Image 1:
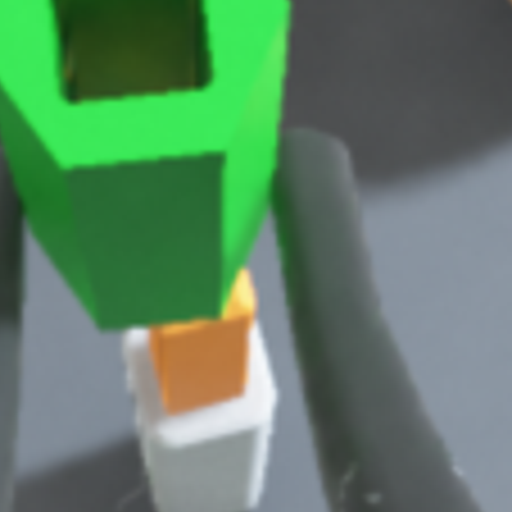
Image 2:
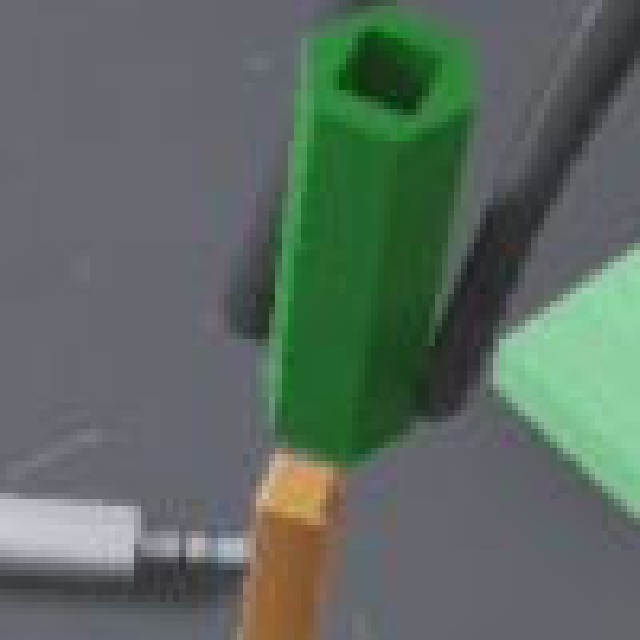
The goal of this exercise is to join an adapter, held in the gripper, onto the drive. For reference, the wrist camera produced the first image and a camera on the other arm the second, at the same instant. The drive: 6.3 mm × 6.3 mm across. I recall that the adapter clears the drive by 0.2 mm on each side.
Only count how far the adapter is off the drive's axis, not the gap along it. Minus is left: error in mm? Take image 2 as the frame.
2.2 mm

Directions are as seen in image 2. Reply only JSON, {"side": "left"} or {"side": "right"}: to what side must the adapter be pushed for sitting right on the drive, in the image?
{"side": "left"}

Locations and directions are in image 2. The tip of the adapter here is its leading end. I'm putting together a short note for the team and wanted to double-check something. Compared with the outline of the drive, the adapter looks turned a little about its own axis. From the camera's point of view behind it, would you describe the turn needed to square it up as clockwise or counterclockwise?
Counterclockwise

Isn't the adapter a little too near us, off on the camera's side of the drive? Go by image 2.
Yes
